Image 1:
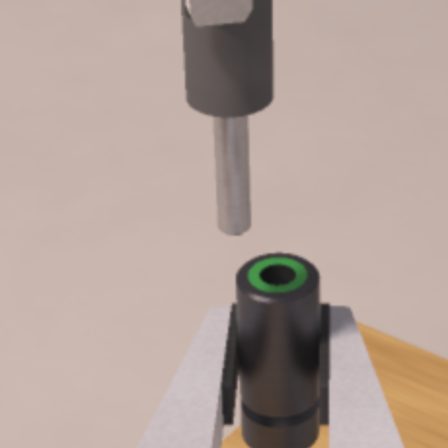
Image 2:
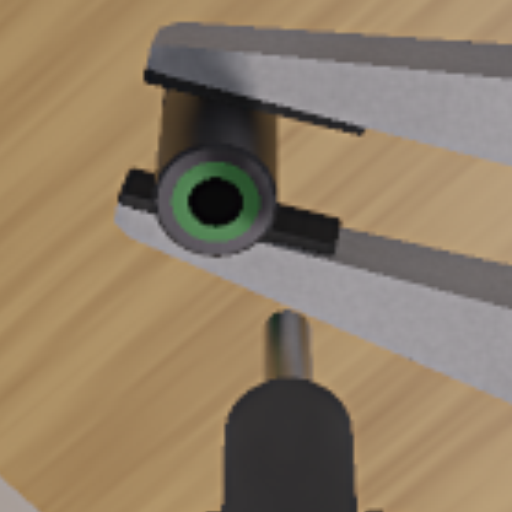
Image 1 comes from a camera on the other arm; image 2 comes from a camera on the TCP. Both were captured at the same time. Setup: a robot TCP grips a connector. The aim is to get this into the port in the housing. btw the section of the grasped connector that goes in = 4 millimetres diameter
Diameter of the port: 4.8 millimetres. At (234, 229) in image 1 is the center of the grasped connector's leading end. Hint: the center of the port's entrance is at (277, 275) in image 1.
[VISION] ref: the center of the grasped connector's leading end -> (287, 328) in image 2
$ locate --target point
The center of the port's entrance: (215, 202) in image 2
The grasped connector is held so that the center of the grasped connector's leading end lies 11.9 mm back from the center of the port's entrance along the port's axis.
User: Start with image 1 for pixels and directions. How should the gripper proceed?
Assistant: Shift the connector 5.1 mm right and 6.9 mm farther from the camera. Then slide it straight in.
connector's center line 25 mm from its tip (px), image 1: (228, 39)
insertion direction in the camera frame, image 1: [0.00, 0.86, 0.52]
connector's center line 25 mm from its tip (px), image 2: (289, 480)
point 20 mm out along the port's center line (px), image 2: (210, 306)
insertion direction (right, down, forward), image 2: [-0.04, -0.44, 0.90]
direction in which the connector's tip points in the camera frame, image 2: [-0.04, -0.43, 0.90]
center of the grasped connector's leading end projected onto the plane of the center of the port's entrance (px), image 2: (286, 266)
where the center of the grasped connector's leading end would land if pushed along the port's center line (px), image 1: (237, 309)
